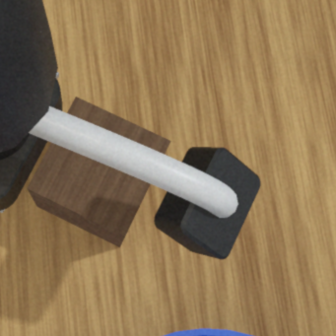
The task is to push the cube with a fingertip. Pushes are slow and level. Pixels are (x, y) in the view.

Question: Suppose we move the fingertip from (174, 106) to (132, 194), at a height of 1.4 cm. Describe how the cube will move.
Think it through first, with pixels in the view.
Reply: In the view, it goes mostly down.
The center of mass is at (99, 176). Projected to the push's height, it's at (98, 181).
The push's line passes right of the center of mass.
Pushing down, right of the center of mass, turns it clockwise.
Answer: It slides, and turns clockwise by about 35° (seen from above).
